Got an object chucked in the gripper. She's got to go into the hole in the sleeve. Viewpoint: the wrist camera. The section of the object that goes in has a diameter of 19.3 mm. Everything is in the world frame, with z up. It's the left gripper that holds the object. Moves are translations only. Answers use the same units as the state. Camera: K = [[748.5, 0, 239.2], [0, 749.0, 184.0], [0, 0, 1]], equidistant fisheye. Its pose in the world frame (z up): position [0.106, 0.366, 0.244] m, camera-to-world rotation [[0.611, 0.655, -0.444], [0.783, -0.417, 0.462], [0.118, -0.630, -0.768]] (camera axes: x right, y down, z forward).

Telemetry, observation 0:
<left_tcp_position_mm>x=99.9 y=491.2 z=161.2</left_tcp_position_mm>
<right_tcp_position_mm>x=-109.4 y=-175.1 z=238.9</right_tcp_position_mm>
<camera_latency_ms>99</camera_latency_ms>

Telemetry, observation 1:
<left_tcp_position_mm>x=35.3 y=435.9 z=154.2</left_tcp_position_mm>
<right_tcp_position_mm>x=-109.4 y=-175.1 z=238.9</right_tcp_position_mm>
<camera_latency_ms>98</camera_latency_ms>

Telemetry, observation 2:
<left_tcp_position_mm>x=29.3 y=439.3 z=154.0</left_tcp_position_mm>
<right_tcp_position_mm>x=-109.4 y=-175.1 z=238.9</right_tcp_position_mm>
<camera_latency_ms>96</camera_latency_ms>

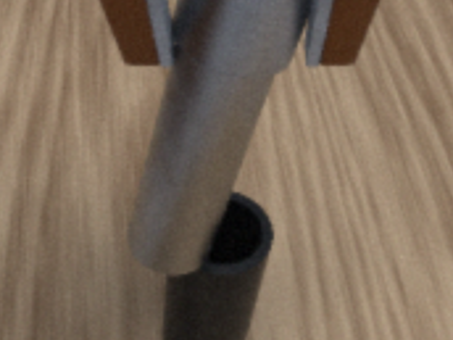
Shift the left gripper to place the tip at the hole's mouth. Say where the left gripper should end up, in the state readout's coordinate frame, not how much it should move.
x=32.3 y=452.8 z=151.9
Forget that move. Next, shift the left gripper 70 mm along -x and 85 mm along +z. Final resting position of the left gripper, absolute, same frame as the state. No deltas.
x=-40.7 y=439.3 z=239.0
